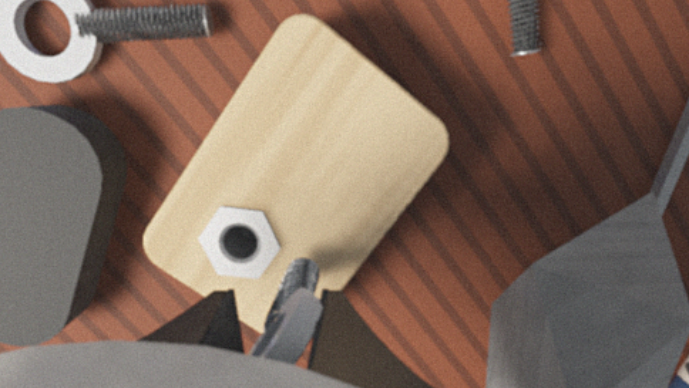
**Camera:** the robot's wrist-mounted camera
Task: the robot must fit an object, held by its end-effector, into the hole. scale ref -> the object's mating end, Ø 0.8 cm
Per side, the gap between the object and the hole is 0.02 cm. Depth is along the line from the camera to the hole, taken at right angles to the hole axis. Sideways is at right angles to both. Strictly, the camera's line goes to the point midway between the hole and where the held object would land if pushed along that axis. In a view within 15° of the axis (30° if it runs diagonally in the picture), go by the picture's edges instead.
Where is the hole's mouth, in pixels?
(239, 243)

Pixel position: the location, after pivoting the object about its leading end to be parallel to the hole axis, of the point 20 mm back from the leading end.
(296, 300)

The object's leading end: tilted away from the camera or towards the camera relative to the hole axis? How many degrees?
5° towards

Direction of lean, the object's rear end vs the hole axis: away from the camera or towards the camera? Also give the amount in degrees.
5° away

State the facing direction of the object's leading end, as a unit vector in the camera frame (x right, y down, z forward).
[0.00, -0.42, 0.91]

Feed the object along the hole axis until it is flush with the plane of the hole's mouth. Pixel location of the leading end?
(304, 267)

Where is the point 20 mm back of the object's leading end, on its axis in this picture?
(291, 306)

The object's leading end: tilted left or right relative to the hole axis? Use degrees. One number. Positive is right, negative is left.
1

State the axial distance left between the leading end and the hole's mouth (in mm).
3.7

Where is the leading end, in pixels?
(303, 272)
